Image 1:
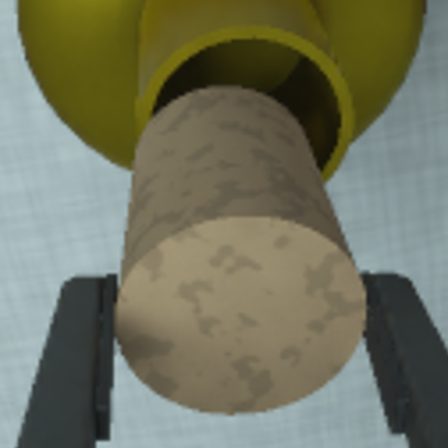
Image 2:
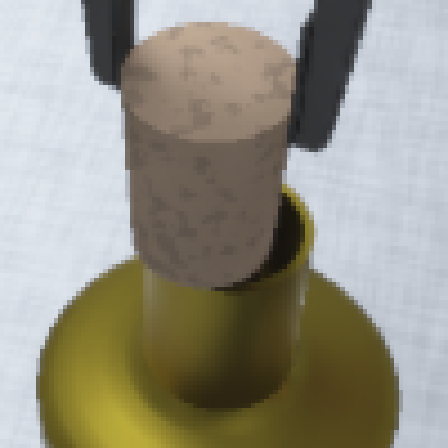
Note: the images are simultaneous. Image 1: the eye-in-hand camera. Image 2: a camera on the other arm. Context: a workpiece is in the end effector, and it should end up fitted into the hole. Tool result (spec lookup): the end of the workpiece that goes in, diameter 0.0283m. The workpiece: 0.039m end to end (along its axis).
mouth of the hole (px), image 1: x=246, y=127
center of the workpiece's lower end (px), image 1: x=222, y=166
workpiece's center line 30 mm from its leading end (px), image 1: x=236, y=280
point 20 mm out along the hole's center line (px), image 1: x=258, y=194
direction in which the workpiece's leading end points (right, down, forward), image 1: [0.01, -0.32, 0.95]
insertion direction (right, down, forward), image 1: [0.01, -0.32, 0.95]
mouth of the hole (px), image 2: x=229, y=226
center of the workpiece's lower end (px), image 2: x=201, y=233
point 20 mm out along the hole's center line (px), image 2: x=235, y=152
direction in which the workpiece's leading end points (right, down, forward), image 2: [0.03, 0.65, 0.76]
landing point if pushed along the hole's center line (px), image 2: x=200, y=240
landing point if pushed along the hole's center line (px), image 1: x=221, y=160

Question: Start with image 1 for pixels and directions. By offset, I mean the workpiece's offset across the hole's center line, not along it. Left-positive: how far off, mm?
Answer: 4 mm

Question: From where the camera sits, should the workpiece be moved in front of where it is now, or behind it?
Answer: in front

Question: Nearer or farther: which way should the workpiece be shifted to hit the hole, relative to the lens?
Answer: Nearer
